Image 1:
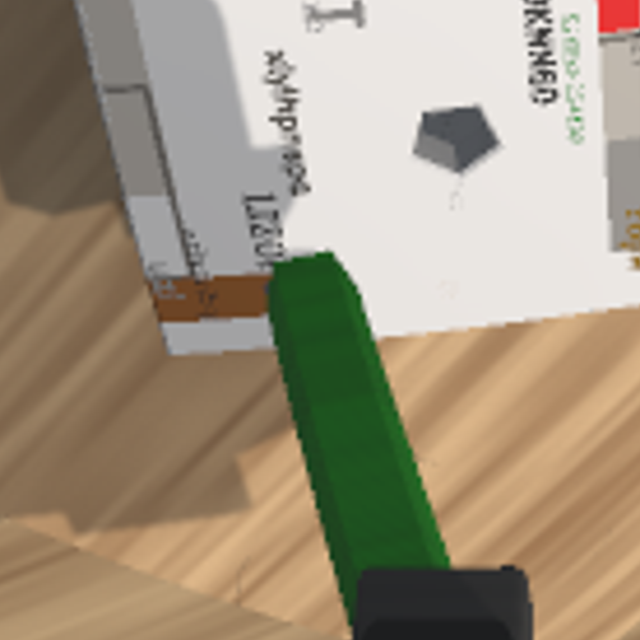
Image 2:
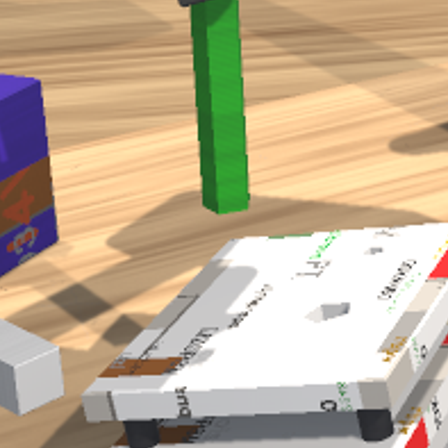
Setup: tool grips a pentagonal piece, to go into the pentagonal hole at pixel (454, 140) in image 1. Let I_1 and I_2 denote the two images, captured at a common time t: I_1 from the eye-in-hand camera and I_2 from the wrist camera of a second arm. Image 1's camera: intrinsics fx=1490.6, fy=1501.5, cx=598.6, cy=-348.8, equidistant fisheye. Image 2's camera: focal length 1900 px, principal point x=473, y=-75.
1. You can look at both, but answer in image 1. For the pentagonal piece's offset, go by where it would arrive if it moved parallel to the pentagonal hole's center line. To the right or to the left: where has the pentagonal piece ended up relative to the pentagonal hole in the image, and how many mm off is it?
To the left, 13 mm
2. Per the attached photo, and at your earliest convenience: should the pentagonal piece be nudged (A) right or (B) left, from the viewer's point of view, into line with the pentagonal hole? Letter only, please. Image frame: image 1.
A
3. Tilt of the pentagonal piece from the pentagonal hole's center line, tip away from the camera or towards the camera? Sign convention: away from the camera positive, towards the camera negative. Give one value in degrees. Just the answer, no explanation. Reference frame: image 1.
1
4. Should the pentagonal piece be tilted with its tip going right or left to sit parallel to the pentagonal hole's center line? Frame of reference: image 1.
Right
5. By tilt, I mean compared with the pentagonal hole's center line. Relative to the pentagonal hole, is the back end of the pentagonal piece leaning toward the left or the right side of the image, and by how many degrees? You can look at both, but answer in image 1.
Toward the right side, 10 degrees
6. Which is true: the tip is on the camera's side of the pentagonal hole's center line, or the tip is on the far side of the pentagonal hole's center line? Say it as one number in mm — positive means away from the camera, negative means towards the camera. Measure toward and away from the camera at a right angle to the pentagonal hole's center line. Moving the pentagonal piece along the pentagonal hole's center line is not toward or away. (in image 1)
0
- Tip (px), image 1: x=309, y=285
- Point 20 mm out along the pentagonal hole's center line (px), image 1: x=475, y=287
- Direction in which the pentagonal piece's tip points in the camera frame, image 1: [-0.33, -0.29, 0.90]
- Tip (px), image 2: x=228, y=204
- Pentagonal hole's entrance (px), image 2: x=327, y=310
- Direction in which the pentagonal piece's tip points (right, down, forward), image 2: [0.02, 0.97, 0.25]
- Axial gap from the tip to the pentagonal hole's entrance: 19 mm
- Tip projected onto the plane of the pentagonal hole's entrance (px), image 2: x=253, y=312
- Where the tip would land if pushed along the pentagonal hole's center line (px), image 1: x=308, y=147
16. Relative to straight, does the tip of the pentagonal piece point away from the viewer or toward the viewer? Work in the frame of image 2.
away
